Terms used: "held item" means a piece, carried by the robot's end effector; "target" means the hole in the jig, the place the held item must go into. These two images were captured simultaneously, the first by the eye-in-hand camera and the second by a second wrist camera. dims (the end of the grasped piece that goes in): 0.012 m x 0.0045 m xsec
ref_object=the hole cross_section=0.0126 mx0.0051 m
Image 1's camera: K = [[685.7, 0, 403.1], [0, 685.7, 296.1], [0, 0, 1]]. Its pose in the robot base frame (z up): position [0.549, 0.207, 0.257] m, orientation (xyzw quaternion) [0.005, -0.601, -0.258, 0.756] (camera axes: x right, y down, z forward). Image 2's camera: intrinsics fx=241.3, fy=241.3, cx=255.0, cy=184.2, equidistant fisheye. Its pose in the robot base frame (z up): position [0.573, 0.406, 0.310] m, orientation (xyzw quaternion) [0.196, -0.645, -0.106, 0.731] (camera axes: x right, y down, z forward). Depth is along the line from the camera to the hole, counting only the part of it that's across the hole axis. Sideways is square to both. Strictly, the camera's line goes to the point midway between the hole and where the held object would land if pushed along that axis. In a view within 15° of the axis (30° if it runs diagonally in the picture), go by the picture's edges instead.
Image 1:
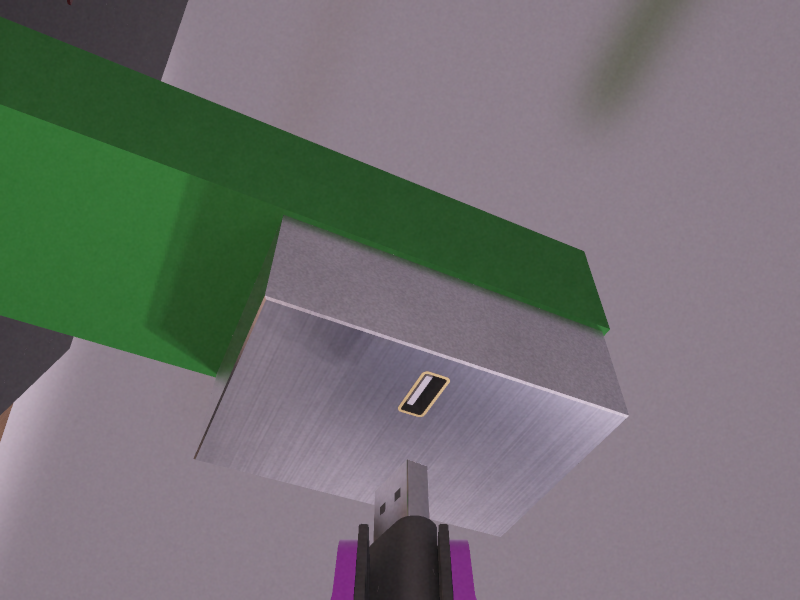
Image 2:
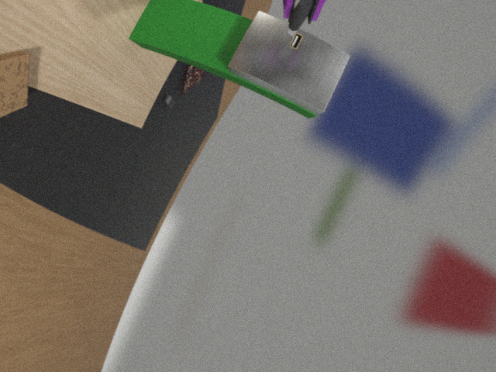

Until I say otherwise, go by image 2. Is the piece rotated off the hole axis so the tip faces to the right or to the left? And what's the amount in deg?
0°
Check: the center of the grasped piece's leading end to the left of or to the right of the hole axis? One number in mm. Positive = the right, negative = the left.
-4.8
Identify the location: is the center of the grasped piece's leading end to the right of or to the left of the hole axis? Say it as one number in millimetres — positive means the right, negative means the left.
-4.8
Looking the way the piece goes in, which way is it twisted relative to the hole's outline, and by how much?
Clockwise, 6°
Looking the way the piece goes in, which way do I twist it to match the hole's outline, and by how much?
Counterclockwise, 6°
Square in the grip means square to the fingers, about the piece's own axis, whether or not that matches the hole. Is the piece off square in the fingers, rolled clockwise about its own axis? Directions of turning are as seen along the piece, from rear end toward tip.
yes
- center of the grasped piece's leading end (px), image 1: (400, 478)
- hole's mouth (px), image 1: (423, 394)
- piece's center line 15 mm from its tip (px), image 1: (400, 554)
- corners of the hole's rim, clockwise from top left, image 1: (425, 372), (447, 379), (421, 415), (399, 409)
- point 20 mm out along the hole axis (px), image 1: (425, 475)
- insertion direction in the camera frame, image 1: [0.00, -0.65, 0.76]
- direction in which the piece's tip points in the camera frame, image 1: [-0.01, -0.66, 0.75]
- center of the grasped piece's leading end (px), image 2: (294, 28)
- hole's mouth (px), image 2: (296, 40)
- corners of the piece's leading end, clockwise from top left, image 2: (295, 21), (301, 24), (292, 36), (287, 33)
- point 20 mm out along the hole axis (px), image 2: (300, 31)
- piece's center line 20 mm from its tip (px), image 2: (299, 16)
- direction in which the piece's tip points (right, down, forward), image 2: [0.00, -0.21, 0.98]
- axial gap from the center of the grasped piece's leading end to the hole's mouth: 21.2 mm
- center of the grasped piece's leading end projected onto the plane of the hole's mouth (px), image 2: (290, 39)
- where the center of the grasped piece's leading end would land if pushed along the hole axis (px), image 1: (400, 391)
